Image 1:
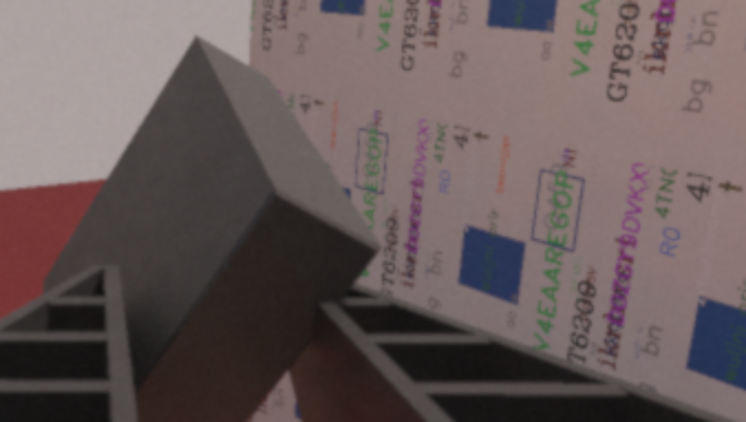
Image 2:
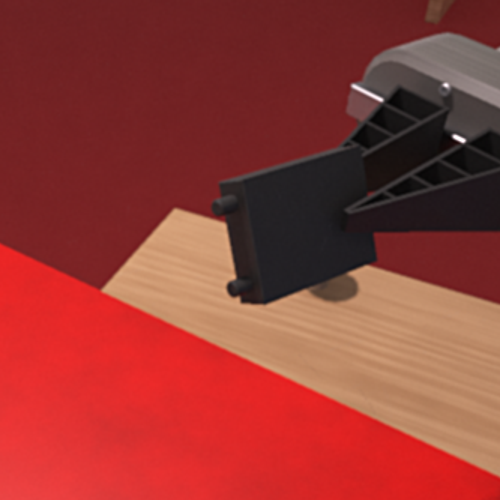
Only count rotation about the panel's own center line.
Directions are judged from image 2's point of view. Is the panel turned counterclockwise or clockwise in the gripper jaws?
Counterclockwise
